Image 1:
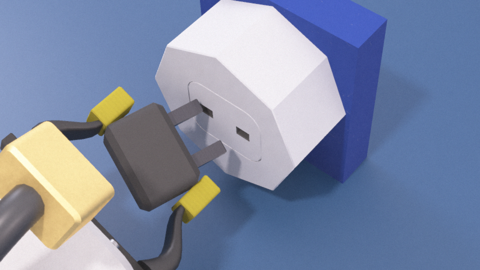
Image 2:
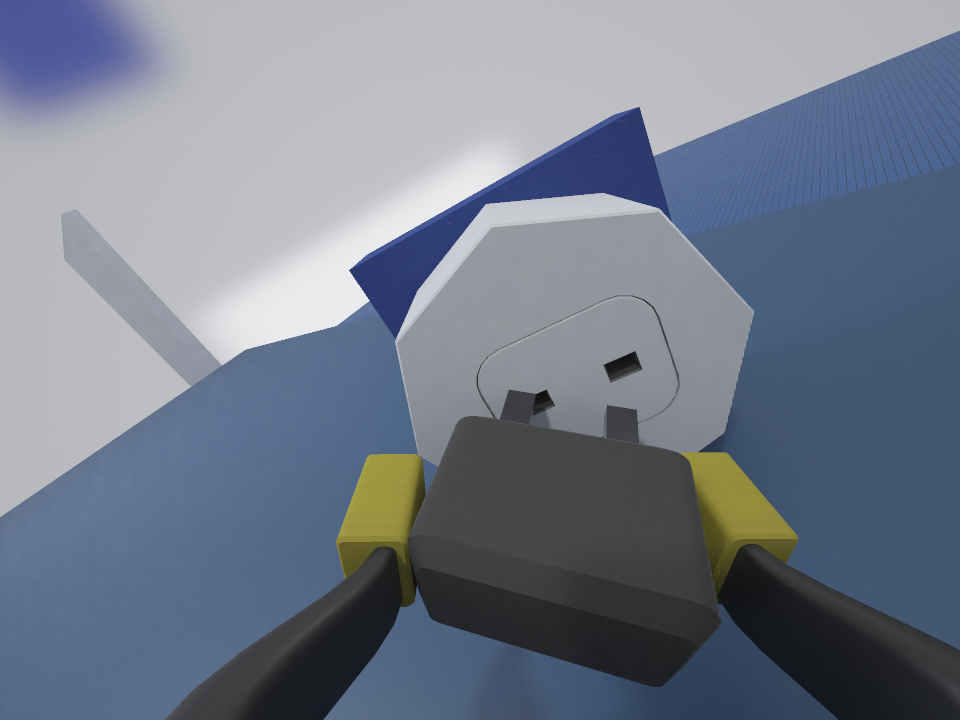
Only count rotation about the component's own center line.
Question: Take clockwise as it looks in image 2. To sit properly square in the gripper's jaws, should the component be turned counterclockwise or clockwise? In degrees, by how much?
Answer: 1° clockwise
